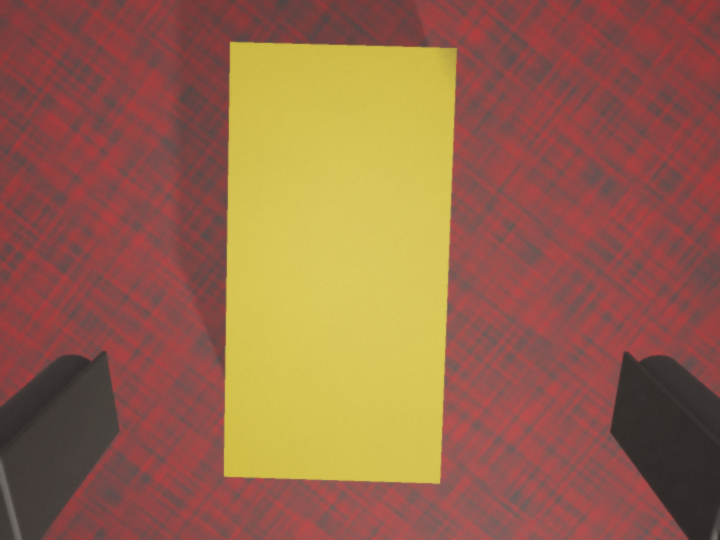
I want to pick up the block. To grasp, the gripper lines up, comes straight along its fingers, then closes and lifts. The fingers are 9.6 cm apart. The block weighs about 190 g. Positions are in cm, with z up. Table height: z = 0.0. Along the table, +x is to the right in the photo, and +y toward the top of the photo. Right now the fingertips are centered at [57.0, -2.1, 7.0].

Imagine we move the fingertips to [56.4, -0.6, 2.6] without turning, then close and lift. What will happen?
It's held firmly, and lifts cleanly.
